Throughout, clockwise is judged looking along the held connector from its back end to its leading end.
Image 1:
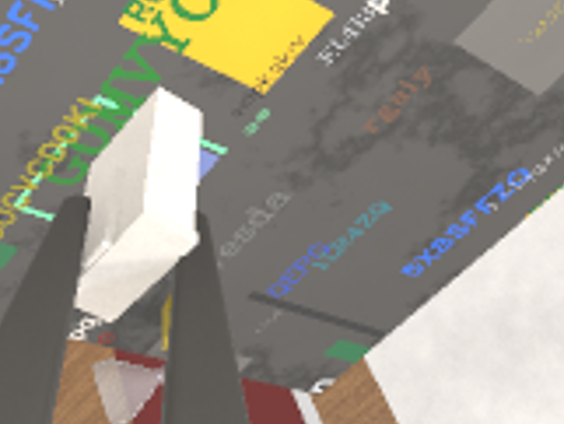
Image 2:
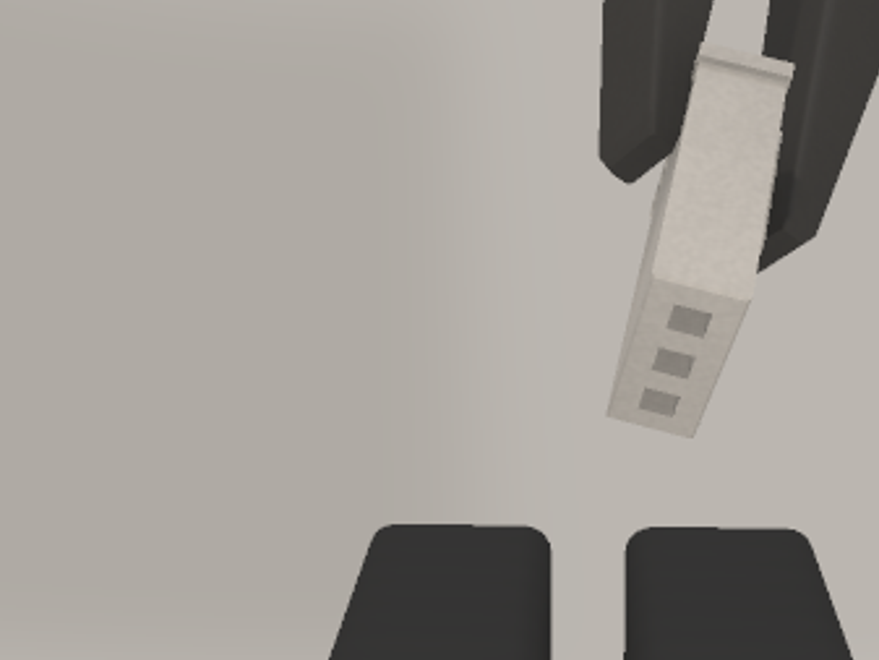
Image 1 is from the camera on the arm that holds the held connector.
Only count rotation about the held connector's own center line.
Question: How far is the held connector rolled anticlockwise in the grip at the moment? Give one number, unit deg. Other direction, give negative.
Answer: -28
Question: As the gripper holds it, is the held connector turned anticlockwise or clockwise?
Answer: Clockwise
